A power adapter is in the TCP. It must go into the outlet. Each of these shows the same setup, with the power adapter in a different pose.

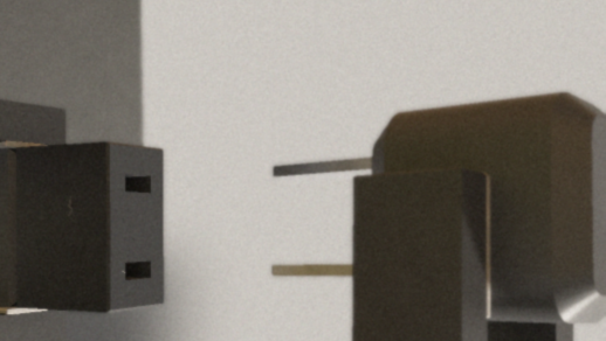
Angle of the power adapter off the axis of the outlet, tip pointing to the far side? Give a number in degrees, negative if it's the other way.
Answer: +9.4
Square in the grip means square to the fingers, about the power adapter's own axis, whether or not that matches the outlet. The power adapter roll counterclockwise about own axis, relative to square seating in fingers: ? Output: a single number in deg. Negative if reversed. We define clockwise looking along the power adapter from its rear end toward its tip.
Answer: 0.0
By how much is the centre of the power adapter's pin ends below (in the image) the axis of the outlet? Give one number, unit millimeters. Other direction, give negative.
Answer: -0.5
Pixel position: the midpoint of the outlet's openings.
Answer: (138, 227)

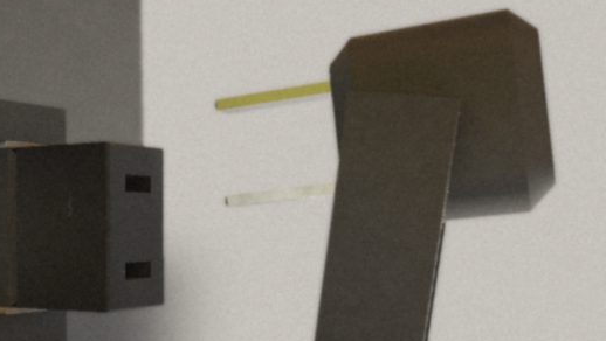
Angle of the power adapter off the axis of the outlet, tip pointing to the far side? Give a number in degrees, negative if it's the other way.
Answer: -11.0
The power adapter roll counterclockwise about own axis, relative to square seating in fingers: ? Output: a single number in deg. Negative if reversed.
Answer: -1.5
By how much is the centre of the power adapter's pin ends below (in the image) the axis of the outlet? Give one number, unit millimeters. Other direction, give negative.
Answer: -9.8
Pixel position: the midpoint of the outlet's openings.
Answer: (138, 227)

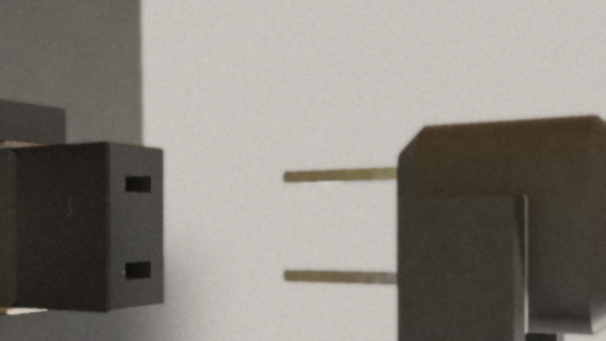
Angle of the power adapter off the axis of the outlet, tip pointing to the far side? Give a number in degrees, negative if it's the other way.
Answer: 0.0
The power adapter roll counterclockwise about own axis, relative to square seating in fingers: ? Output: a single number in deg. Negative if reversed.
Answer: 0.0
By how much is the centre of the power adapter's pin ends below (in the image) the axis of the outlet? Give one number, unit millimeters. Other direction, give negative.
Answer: 0.0
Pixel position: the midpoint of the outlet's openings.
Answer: (138, 227)

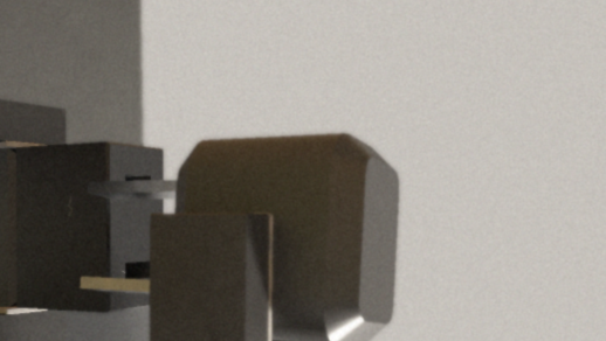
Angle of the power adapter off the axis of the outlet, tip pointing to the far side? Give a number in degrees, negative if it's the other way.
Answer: 0.0
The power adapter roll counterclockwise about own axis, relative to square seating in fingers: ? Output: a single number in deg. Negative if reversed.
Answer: -6.9
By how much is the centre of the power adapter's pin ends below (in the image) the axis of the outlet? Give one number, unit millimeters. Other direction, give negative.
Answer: +1.4
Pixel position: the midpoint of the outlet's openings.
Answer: (138, 227)

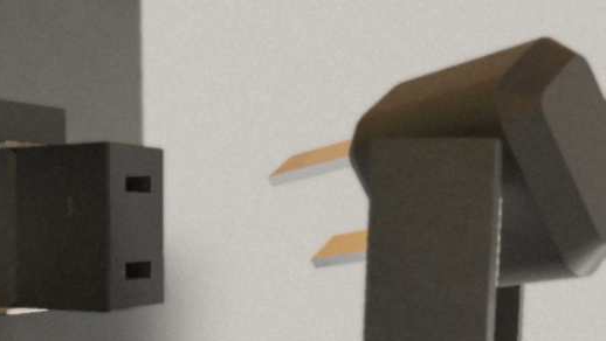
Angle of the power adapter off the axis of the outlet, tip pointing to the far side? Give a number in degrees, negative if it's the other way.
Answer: +18.6
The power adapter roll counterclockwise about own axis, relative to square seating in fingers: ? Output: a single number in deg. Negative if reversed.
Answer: +26.1
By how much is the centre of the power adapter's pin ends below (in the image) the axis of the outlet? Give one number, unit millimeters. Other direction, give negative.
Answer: -1.9
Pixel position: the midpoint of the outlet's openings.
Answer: (138, 227)

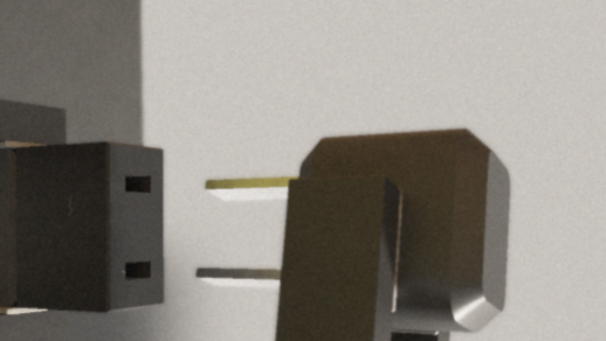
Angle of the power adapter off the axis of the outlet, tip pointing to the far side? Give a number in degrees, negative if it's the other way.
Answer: +0.5
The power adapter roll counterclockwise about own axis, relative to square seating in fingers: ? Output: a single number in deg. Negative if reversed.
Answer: 0.0
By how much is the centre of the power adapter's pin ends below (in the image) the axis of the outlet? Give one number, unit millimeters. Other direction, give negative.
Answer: +0.9
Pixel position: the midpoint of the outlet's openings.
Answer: (138, 227)

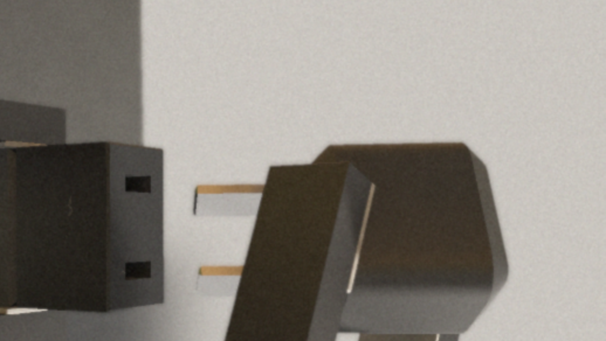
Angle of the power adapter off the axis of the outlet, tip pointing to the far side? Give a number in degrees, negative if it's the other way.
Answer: -30.6
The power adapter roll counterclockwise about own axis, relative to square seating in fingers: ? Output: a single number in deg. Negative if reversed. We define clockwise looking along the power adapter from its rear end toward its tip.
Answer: +0.6
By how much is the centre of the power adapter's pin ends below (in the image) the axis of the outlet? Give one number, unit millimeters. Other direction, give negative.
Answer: +1.9
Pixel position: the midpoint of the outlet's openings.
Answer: (138, 227)

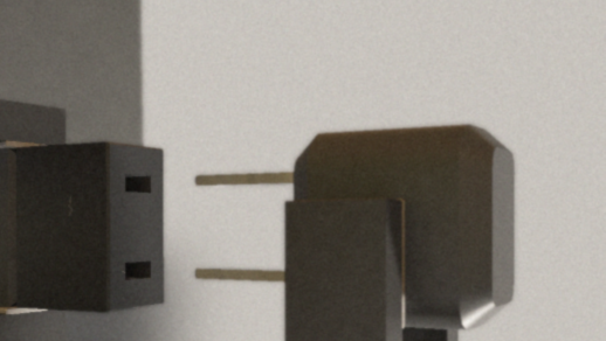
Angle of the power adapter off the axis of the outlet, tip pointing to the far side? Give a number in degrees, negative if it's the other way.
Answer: -0.1
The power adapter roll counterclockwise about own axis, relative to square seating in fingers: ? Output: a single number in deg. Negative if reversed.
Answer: 0.0
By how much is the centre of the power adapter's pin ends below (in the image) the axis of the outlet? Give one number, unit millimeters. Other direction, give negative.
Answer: 0.0
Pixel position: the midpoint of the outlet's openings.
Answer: (138, 227)
